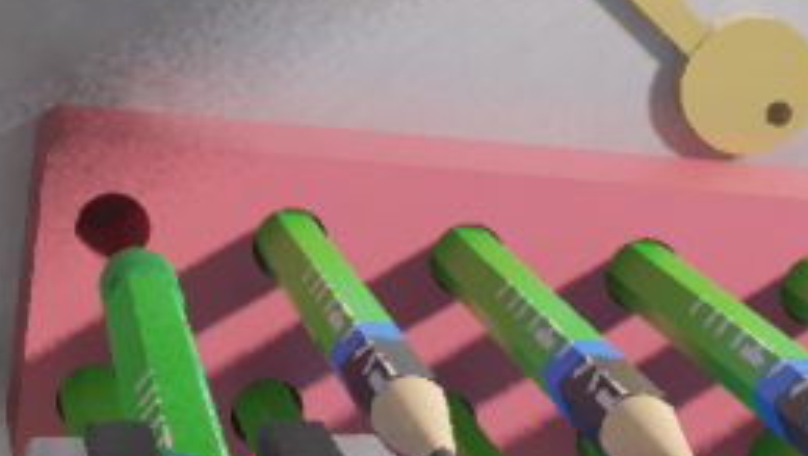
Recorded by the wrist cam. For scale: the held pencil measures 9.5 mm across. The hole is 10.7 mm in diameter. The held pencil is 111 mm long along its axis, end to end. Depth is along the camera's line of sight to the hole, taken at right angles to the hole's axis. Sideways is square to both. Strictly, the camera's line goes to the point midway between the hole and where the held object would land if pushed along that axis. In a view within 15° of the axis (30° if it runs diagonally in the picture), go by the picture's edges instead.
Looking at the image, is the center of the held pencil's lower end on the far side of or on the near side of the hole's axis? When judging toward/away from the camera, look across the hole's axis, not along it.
near side
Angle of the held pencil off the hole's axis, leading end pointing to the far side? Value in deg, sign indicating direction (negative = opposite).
1
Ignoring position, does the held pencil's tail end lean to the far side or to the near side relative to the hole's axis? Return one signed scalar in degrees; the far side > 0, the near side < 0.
-1
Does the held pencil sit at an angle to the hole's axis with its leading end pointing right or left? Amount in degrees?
right, 2°
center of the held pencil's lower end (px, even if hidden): [137, 283]
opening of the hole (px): [112, 229]
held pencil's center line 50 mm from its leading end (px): [170, 417]
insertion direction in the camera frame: [-0.01, -0.24, 0.97]
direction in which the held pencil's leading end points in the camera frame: [0.03, -0.23, 0.97]
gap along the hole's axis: 36.7 mm
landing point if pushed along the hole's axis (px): [108, 210]
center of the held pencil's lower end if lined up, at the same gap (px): [141, 304]
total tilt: 3°
